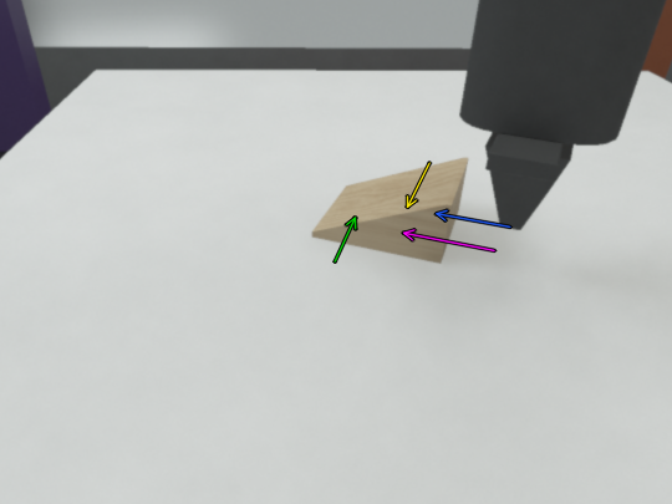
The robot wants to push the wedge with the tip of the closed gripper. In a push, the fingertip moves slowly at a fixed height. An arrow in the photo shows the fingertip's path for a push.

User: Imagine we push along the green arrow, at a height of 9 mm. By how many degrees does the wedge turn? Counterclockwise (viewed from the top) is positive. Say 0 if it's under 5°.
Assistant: -16
